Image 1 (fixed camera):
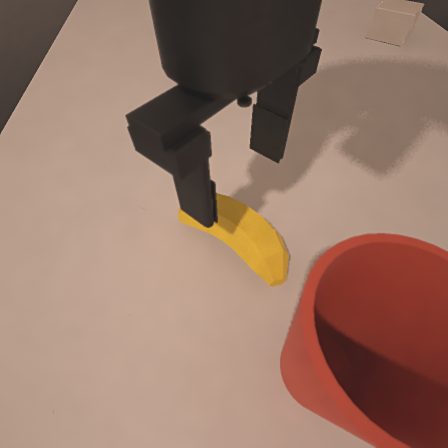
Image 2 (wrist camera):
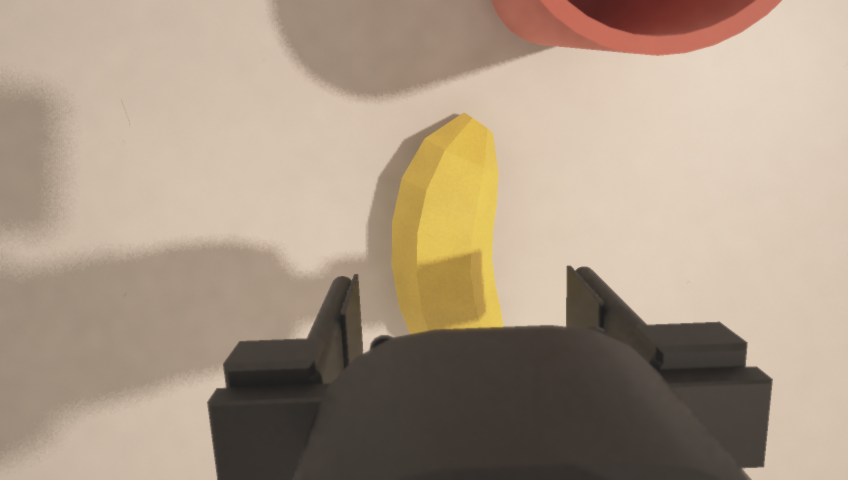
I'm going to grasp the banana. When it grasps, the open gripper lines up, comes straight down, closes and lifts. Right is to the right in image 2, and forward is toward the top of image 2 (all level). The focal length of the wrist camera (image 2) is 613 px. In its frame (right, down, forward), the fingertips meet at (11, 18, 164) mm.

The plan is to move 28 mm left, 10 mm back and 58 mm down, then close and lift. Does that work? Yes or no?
No

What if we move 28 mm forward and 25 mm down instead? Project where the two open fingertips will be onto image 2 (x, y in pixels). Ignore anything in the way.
(366, 193) and (551, 186)

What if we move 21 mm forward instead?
(359, 235) and (570, 226)

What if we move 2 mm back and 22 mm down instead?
(367, 295) and (548, 287)

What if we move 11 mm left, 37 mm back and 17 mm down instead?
(334, 406) and (512, 399)

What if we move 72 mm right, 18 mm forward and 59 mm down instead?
(577, 207) and (730, 201)

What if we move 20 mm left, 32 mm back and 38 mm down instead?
(314, 365) and (476, 359)

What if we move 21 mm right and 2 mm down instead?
(438, 310) and (640, 301)

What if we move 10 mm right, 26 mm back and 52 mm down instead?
(402, 331) and (555, 325)
